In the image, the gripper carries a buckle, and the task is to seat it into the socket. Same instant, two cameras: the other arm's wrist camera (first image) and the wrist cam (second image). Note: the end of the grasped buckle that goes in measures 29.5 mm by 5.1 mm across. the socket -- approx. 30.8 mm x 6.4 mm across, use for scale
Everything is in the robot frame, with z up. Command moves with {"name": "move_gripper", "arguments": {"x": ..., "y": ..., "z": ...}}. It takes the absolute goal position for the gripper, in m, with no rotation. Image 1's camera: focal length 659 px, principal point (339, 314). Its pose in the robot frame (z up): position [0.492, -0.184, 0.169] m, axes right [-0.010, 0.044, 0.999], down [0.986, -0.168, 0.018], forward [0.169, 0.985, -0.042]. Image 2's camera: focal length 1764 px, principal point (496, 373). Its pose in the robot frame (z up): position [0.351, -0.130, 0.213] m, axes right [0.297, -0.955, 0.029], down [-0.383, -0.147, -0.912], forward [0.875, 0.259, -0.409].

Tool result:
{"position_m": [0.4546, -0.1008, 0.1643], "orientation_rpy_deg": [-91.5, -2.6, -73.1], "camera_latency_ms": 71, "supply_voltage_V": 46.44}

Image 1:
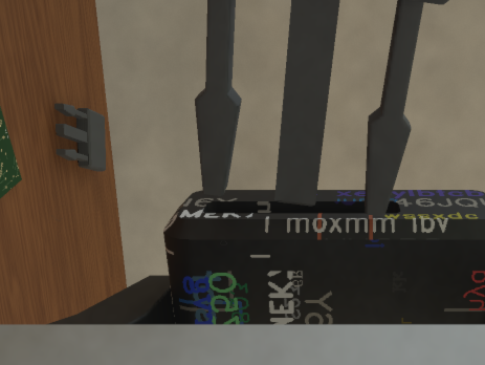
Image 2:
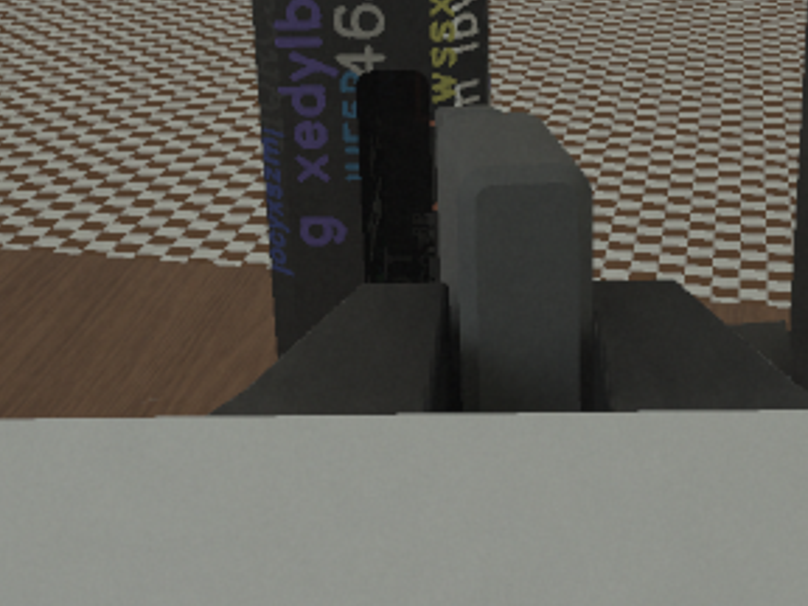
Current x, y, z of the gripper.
[0.4546, -0.1008, 0.1643]
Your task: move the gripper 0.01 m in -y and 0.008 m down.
{"name": "move_gripper", "arguments": {"x": 0.4546, "y": -0.1108, "z": 0.1563}}
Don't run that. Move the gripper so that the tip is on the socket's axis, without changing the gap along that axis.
{"name": "move_gripper", "arguments": {"x": 0.4527, "y": -0.0947, "z": 0.1646}}
